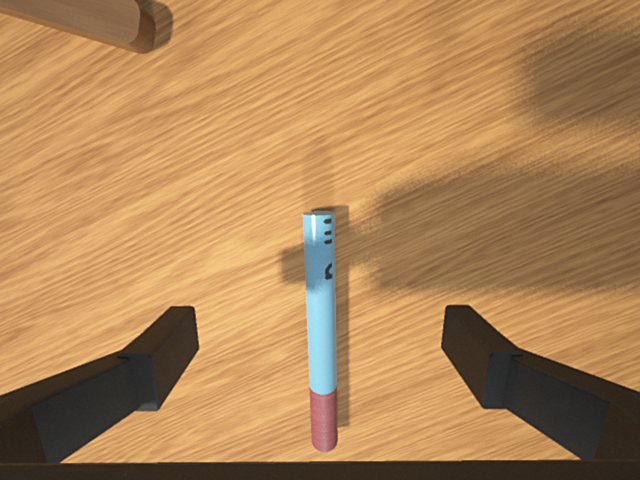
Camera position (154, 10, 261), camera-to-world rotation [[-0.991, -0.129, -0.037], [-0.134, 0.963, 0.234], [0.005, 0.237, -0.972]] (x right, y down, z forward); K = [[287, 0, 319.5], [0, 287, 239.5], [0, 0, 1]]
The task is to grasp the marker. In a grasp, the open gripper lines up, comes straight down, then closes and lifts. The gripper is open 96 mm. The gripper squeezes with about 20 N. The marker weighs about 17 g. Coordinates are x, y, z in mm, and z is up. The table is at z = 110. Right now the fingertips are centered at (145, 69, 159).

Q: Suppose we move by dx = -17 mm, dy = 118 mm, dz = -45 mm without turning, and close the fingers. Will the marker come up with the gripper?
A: No
